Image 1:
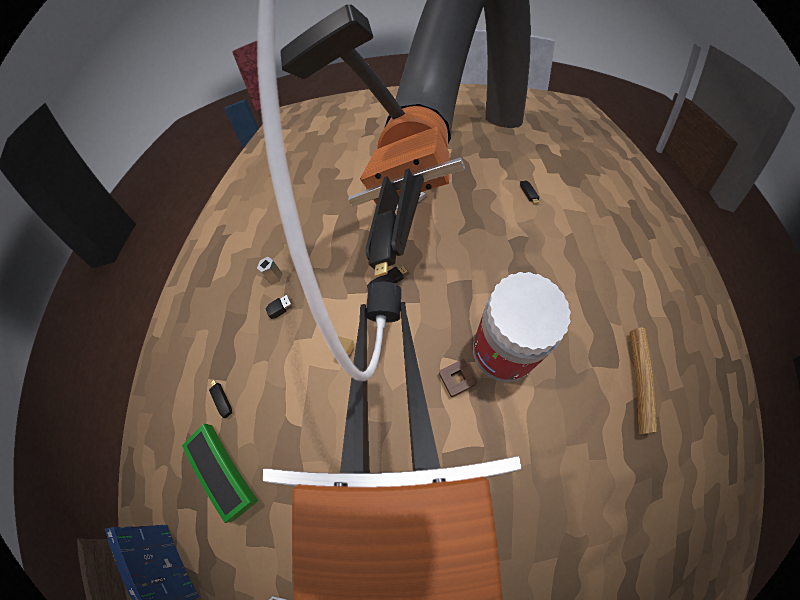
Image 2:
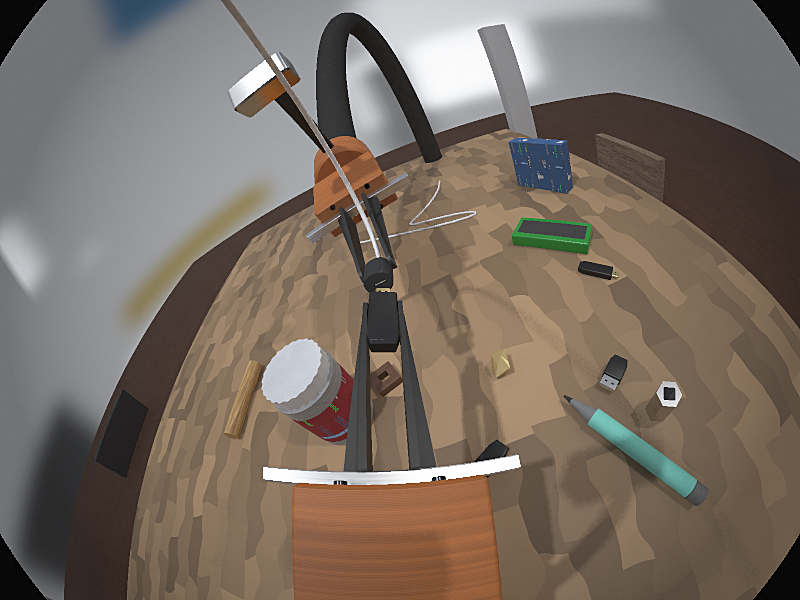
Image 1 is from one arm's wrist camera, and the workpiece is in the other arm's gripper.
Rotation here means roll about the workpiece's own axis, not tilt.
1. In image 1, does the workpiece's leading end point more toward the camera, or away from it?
toward

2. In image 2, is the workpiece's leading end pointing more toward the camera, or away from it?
away
